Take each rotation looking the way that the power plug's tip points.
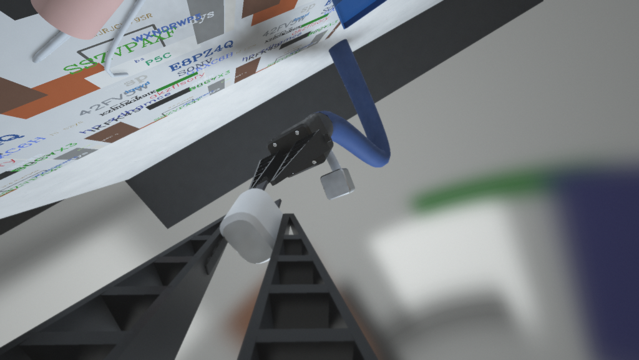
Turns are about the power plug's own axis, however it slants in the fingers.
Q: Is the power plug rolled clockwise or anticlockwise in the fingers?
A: anticlockwise
